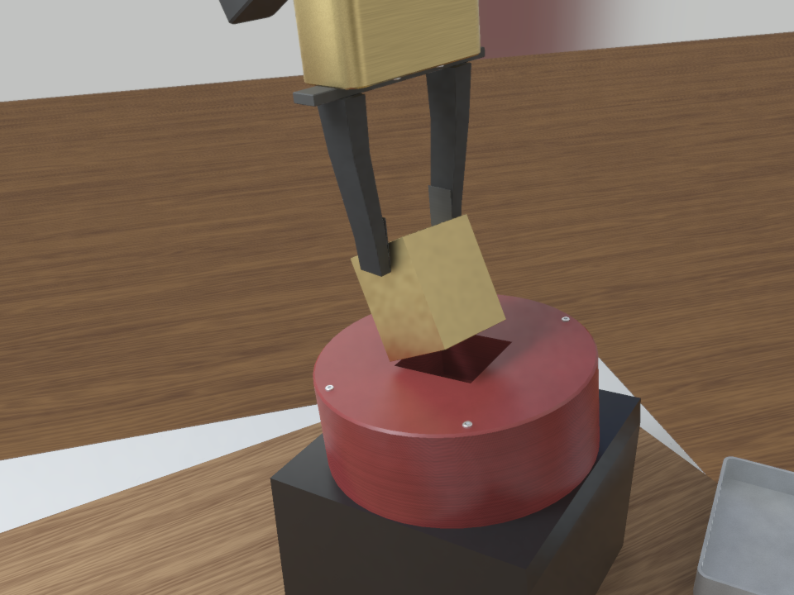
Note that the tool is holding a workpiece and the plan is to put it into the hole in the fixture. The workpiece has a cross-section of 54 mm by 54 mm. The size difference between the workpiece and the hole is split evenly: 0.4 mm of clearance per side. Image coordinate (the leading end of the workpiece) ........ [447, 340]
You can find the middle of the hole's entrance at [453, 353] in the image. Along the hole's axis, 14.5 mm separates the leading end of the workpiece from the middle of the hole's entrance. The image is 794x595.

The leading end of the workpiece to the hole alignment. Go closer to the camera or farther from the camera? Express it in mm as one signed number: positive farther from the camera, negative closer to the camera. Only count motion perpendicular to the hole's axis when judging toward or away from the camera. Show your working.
Leading end at [447, 340], hole at [453, 353]
Gap along the axis ≈ 14.5 mm
Pushed straight in, it lands at [449, 361]
Its miss has a component of 7.2 px closer to the camera
Scale that way ≈ 0.78 px/mm
Offset = 7.2 / 0.78 = 9.2 mm
Answer: 9.2
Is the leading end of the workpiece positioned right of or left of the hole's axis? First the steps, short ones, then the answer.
Leading end at [447, 340], hole at [453, 353]
Gap along the axis ≈ 14.5 mm
Pushed straight in, it lands at [449, 361]
Its miss has a component of 4.9 px left
Scale that way ≈ 1.59 px/mm
Offset = 4.9 / 1.59 = 3.1 mm
Answer: Left
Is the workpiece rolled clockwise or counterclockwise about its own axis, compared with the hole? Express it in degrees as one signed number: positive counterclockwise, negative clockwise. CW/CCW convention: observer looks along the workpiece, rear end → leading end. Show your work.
Across its leading end, its midline runs from [416, 356] to [476, 326]
Matched to the hole, that would run from [422, 354] to [470, 328]
So it's rolled about 12° clockwise
Answer: -12
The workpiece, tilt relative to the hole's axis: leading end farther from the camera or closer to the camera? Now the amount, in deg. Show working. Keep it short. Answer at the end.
If it were straight, the workpiece would be seen about 62° from end-on
It's seen about 84° from end-on
Its rear end leans 84 - 62 = 22° farther from the camera, so its leading end points closer to the camera
Answer: Closer, 22 degrees
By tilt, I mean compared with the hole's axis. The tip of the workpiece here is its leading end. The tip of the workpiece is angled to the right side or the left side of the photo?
It is angled to the right side.
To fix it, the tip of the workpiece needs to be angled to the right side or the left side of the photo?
It needs to be angled to the left side.
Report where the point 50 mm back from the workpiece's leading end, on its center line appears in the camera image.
[418, 265]
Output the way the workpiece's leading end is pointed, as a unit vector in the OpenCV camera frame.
[0.36, 0.93, 0.04]
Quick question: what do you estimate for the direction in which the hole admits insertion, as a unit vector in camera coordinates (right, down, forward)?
[0.12, 0.90, 0.42]
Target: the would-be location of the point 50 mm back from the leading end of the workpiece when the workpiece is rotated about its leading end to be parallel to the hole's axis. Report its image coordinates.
[439, 266]
